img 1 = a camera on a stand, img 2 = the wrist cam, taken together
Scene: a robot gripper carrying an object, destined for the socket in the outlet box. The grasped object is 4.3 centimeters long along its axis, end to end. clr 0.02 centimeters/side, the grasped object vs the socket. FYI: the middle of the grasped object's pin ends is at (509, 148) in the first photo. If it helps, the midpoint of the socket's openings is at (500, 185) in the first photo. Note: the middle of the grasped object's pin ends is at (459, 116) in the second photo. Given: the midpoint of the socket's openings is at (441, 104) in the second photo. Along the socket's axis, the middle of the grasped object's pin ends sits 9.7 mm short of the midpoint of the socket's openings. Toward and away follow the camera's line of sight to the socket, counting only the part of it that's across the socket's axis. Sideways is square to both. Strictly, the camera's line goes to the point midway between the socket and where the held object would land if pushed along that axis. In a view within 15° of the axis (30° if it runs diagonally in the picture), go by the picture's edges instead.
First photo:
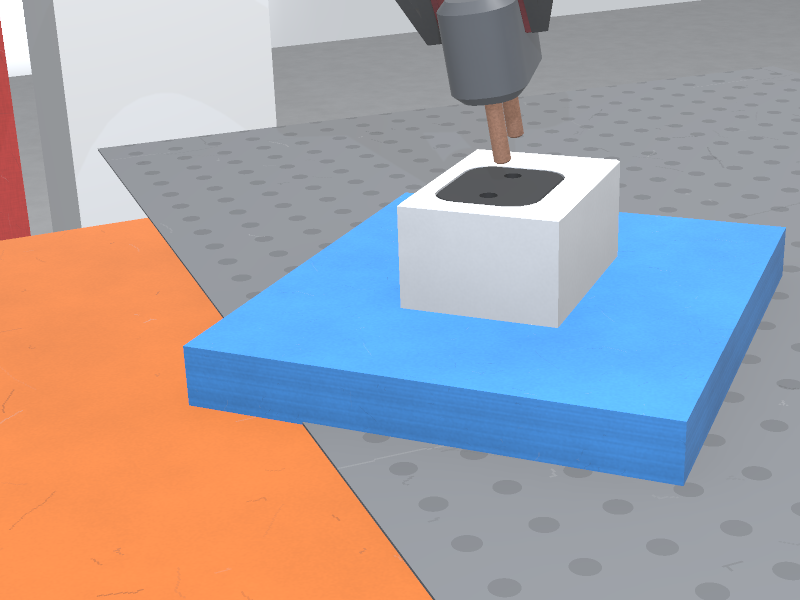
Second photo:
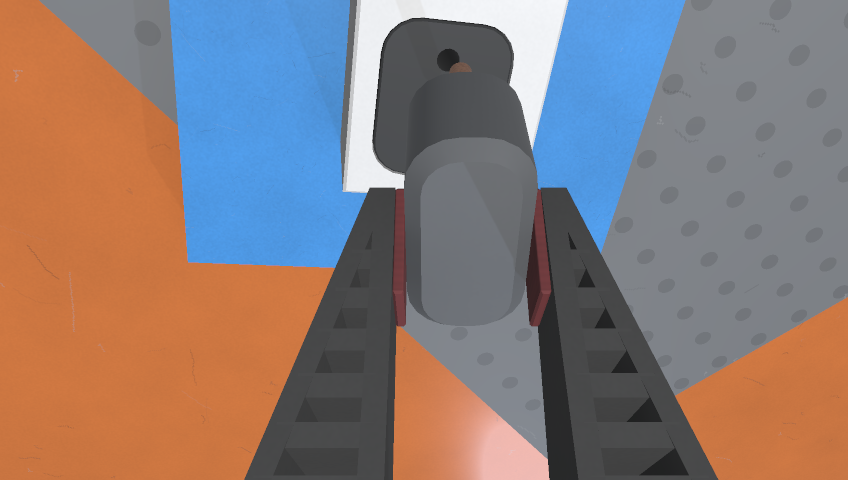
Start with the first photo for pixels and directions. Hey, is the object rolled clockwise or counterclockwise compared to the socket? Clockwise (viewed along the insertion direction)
counterclockwise
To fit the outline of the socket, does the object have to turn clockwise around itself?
yes
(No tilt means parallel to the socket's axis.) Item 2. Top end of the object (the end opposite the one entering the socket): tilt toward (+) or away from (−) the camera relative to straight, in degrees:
4°
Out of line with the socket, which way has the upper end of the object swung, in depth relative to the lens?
Toward the lens
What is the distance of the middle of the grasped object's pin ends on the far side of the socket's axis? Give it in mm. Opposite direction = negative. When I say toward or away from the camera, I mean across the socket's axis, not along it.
+0.6
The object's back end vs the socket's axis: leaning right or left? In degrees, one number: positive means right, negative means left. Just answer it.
-9
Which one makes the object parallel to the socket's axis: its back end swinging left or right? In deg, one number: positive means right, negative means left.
+9
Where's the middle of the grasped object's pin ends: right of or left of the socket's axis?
right
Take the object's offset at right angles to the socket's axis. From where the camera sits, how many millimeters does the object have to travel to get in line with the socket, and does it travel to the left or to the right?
2.3 mm, to the left
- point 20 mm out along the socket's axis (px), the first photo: (500, 109)
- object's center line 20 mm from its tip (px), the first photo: (497, 74)
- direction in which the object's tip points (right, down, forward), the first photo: [0.19, 0.89, 0.41]
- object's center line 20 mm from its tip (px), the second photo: (462, 170)
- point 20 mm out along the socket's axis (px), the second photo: (457, 142)
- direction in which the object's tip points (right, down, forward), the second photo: [0.00, -0.64, 0.77]
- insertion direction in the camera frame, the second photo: [-0.13, -0.55, 0.82]
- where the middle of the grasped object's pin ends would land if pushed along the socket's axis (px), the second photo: (451, 98)
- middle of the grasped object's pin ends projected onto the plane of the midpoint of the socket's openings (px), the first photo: (509, 184)
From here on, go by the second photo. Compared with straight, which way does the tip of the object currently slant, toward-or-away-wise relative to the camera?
Toward the camera
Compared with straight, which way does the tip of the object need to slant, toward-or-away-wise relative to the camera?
Away from the camera
